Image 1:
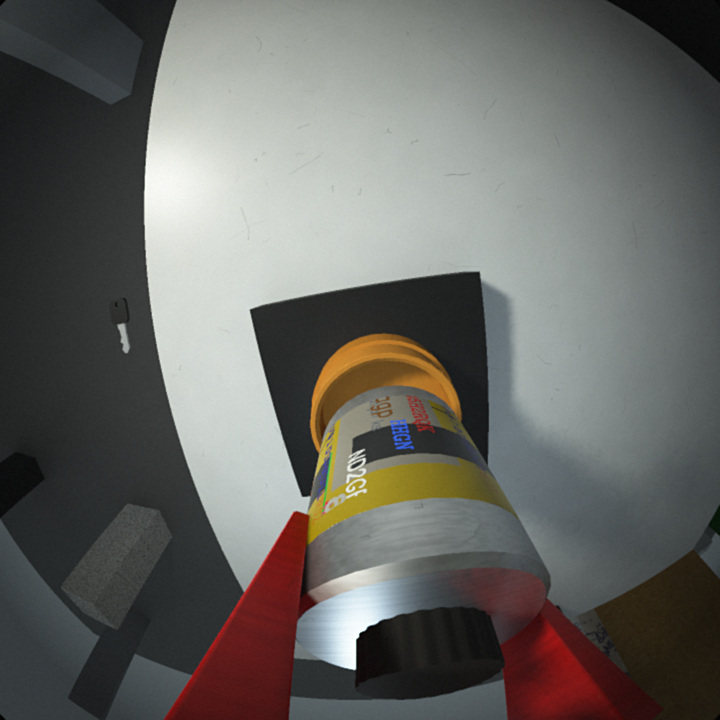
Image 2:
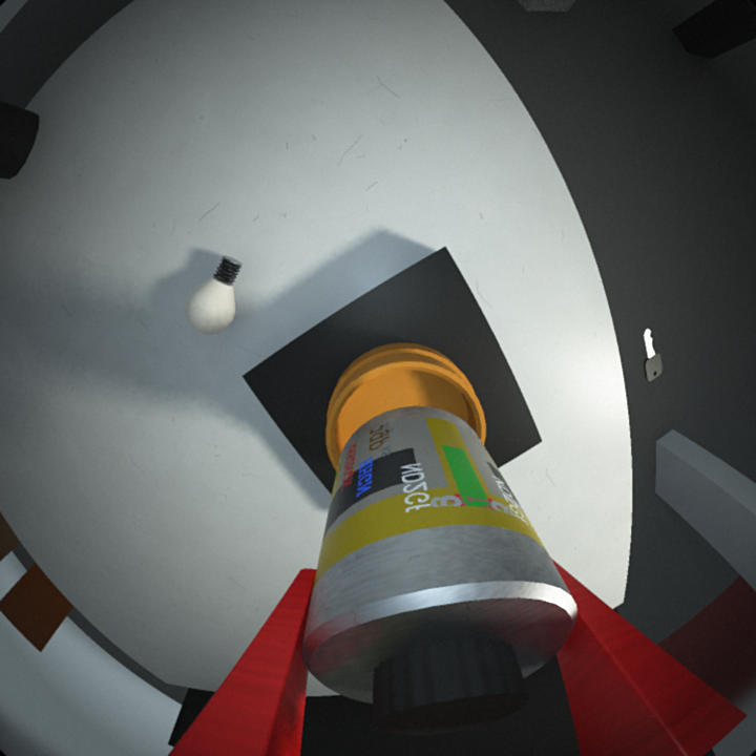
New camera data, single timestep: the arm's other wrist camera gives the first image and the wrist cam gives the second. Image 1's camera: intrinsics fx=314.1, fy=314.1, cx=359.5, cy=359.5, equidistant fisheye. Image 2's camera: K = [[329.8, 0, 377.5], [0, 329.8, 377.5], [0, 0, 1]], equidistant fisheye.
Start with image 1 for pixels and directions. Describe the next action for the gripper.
It's lined up and straight, so guide it straight in.
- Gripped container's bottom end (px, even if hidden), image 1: (393, 449)
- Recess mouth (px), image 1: (387, 427)
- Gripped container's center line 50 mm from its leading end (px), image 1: (408, 539)
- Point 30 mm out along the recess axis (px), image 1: (393, 462)
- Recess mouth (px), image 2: (407, 441)
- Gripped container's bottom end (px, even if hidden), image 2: (412, 473)
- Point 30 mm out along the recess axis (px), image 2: (413, 476)
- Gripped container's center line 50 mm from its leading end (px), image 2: (428, 567)
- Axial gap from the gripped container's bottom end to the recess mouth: 24.1 mm
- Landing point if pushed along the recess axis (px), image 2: (407, 445)
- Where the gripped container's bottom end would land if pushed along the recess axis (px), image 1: (388, 423)
